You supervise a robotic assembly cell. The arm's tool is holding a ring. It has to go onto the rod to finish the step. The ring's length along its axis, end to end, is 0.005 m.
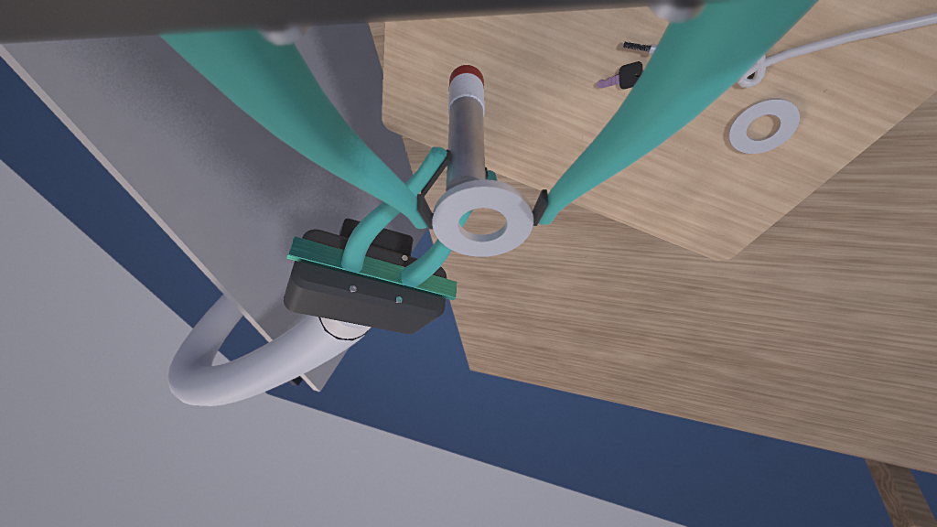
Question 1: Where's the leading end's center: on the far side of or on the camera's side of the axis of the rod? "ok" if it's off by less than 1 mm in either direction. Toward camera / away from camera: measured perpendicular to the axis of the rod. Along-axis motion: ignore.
Far side
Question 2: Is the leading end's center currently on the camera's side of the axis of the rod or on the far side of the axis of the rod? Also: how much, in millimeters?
Far side, 12 mm
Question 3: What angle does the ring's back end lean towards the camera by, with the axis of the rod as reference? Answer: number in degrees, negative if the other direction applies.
+5
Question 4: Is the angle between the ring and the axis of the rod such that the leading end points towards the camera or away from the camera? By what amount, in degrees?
Away, 5°
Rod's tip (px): (465, 190)
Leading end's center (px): (482, 218)
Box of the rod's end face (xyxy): [445, 175, 485, 203]
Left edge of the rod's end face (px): (445, 190)
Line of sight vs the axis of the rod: 46°
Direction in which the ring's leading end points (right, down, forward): [0.01, -0.80, 0.60]
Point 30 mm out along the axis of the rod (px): (465, 245)
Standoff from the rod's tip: 6 mm
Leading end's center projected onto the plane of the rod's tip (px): (482, 207)
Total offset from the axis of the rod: 14 mm
